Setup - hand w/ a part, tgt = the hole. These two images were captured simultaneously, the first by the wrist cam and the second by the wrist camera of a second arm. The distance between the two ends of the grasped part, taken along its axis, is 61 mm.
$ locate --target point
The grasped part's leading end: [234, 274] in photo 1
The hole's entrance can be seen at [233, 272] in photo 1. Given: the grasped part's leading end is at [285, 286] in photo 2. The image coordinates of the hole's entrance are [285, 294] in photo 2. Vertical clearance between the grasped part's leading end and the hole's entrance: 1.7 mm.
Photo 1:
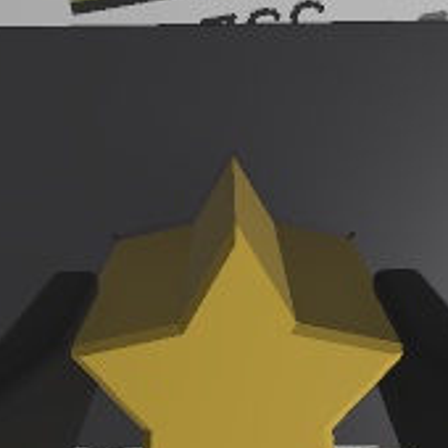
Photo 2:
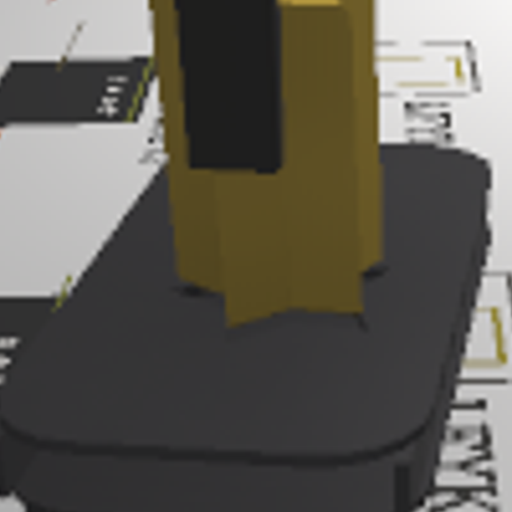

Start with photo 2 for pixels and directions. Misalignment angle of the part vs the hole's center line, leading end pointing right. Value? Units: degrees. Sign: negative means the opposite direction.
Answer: 0

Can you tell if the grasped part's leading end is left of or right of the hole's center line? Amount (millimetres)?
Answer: 0.0 mm

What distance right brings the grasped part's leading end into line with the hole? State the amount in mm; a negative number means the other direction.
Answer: 0.0
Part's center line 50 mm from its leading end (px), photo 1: [236, 372]
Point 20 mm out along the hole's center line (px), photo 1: [234, 303]
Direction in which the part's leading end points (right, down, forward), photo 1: [0.02, -0.20, 0.98]
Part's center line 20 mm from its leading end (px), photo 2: [279, 195]
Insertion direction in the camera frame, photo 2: [0.04, 0.83, 0.56]
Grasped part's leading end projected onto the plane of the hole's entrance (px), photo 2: [285, 294]
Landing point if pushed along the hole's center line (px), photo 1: [234, 272]
